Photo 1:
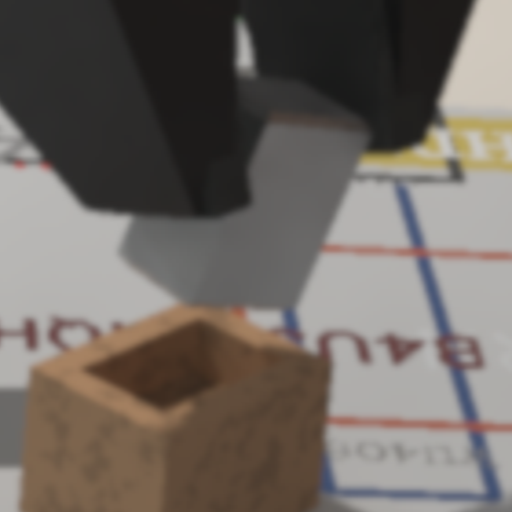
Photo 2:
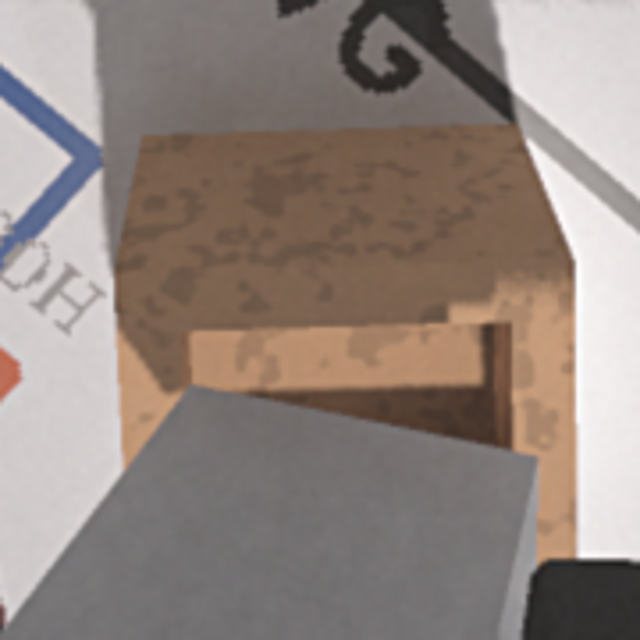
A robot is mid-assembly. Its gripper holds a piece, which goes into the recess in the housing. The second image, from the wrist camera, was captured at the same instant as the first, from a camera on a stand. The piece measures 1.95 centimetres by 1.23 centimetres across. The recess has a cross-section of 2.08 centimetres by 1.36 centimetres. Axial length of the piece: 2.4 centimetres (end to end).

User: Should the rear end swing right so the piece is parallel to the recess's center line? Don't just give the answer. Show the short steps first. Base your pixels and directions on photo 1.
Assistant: Leading end at (204, 287)
20 mm back along its center line: (271, 131)
If it were straight, that would be at (219, 128)
The difference has a component of 52.4 px right
At about 8.86 px/mm, that's 52.4 / 8.86 = 5.9 mm
Its rear end leans asin(5.9 / 20) = 17° that way, so its leading end points left
Final answer: No

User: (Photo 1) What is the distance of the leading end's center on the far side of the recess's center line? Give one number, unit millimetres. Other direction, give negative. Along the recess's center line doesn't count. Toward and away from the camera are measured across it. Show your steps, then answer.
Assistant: Photo 1: leading end at (204, 287), recess at (182, 364)
Photo 2: leading end at (358, 521), recess at (348, 427)
Let g be the gap along the axis, d the offset away from photo 1's camera, and s the offset to the right in photo 1
s ≈ 1.7 mm
In photo 1 it looks 8.9 mm out along the axis: 0.89 g + 0.46 d = 8.9
In photo 2 it looks 0.1 mm across the axis (right is positive): -0.8 d - 0.6 s = 0.1
Solving: g = 10.7 mm, d = -1.4 mm
Final answer: -1.4

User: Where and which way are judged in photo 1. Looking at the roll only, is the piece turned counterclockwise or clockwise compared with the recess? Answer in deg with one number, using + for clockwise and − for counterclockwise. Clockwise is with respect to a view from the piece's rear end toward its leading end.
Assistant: +3

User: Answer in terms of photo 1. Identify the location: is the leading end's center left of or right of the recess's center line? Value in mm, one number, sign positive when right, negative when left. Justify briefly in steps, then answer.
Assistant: Leading end at (204, 287), recess at (182, 364)
Gap along the axis ≈ 10.7 mm
Pushed straight in, it lands at (196, 371)
Its miss has a component of 14.3 px right
Scale that way ≈ 8.66 px/mm
Offset = 14.3 / 8.66 = 1.7 mm
Final answer: +1.7

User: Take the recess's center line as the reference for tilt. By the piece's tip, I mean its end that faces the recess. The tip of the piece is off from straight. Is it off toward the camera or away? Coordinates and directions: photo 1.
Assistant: toward

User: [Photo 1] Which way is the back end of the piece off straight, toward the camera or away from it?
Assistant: Away from the camera, by 10°.
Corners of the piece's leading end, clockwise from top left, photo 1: (125, 264), (220, 268), (282, 311), (187, 307)
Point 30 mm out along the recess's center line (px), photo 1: (204, 127)
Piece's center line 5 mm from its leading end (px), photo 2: (334, 578)
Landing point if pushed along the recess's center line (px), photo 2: (347, 395)
